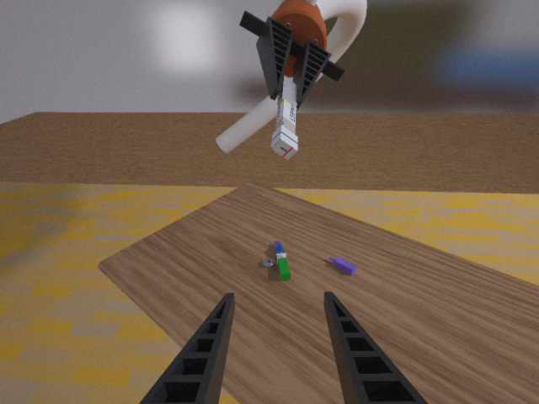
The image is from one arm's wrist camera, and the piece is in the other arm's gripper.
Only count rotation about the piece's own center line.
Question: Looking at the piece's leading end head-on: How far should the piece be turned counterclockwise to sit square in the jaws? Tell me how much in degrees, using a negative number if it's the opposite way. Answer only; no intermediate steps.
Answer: 11
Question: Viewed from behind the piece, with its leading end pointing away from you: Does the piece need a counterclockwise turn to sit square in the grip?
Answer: no
